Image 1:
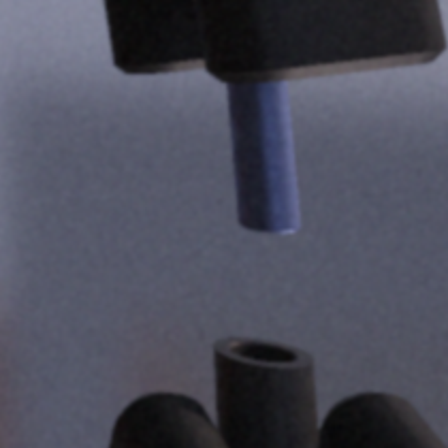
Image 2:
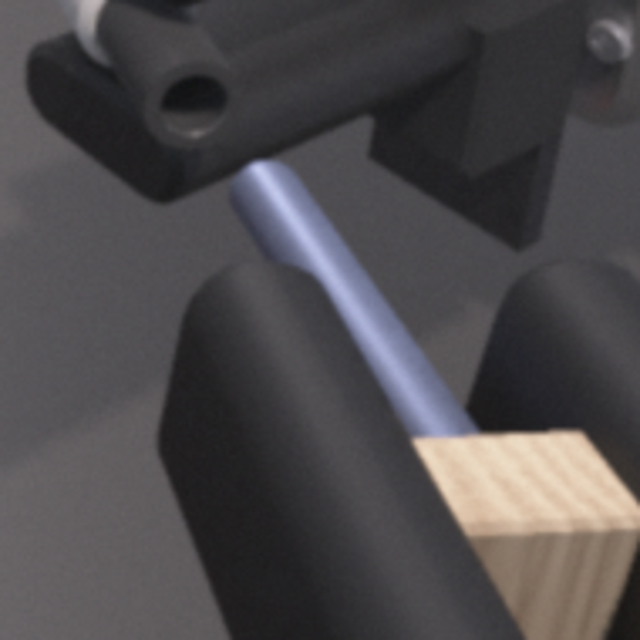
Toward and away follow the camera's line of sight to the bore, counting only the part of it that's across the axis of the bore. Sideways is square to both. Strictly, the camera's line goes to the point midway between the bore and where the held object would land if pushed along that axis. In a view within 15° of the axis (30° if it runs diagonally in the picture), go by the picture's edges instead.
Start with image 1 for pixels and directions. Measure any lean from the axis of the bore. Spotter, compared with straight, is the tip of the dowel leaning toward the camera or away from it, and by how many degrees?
Away from the camera, 3°
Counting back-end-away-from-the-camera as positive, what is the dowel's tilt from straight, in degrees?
-3 degrees
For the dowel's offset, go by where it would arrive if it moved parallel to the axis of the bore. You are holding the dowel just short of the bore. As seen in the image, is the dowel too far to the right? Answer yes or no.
Yes
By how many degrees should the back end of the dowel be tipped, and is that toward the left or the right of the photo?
2°, toward the right.
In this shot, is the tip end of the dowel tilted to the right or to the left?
It's tilted to the right.
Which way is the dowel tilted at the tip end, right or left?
Right
